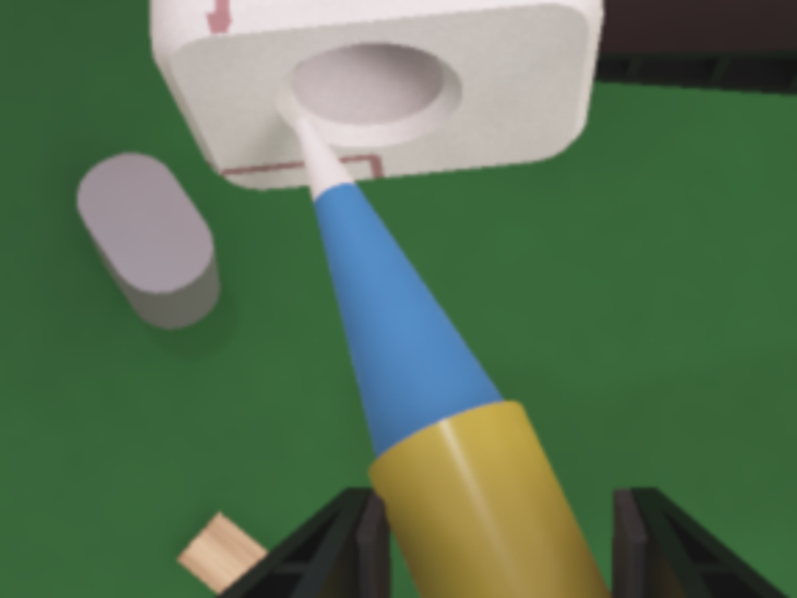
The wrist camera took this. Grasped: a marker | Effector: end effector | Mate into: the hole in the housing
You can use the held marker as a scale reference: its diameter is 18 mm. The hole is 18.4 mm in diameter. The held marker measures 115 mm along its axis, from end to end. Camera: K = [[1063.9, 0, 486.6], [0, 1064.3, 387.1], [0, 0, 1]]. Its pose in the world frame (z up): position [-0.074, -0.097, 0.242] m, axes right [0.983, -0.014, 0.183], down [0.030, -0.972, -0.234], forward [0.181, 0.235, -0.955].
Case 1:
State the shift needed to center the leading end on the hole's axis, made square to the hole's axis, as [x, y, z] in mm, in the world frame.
[8.2, 0.7, -0.7]
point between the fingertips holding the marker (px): (501,541)
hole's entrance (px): (370,99)

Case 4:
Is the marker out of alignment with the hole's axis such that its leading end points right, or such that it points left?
left
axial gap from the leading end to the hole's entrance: 3.4 mm

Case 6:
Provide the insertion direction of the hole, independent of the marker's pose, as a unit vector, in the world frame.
[-0.09, 0.99, -0.07]
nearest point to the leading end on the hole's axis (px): (372,124)

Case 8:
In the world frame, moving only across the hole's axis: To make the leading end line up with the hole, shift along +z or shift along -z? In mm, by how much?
-z, 0.7 mm

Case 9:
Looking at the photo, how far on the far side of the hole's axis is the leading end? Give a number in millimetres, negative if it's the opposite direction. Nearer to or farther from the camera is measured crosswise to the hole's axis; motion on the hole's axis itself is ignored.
-1.4
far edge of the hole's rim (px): (371,139)

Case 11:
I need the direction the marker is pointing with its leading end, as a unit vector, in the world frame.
[-0.38, 0.92, -0.11]
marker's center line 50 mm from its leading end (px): (475,508)
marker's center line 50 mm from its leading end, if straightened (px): (334,545)

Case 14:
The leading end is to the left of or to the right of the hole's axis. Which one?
left

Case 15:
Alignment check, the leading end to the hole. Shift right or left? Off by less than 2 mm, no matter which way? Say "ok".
right
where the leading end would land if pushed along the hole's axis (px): (300,96)

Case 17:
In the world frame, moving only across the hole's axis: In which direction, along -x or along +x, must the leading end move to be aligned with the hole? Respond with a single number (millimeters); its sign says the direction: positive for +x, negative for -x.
8.2
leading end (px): (302,122)
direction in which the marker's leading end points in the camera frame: [-0.41, -0.88, 0.25]
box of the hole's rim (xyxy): [293, 53, 445, 139]
